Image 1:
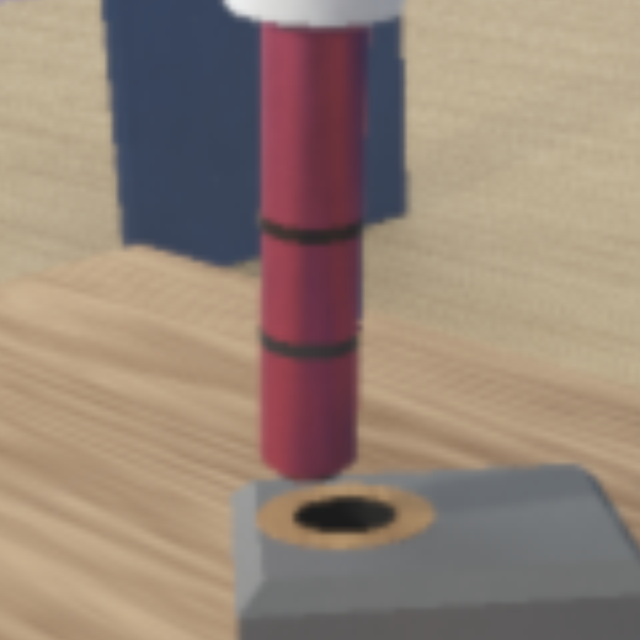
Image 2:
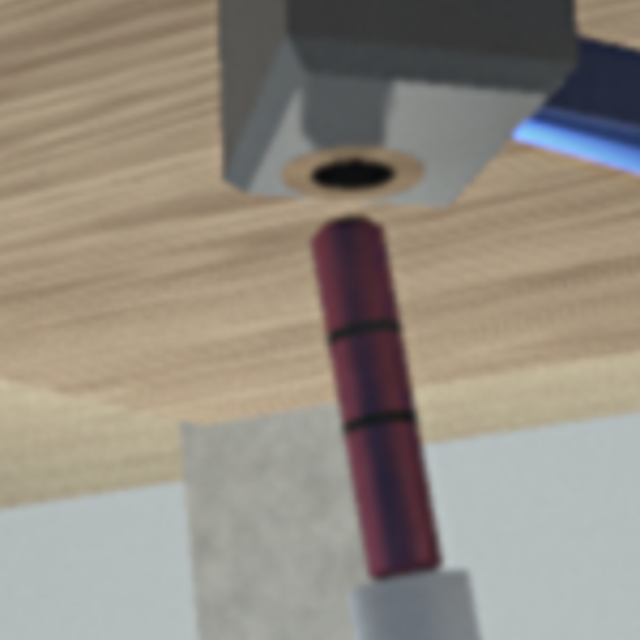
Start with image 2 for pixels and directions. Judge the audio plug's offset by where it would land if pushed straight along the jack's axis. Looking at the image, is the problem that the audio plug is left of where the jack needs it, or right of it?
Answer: It's left of it.
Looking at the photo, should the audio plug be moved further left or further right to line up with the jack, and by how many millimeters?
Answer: Further right, 0.8 mm
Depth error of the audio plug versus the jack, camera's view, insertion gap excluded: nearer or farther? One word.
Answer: farther
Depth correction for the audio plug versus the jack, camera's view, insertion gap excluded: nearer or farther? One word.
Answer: nearer
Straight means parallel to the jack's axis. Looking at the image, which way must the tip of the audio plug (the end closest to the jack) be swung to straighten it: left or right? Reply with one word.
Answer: right
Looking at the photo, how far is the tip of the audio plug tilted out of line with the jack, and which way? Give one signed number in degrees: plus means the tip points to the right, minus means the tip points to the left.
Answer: -8°
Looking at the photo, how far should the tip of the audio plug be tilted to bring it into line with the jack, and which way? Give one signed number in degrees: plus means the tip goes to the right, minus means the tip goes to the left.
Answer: 8°
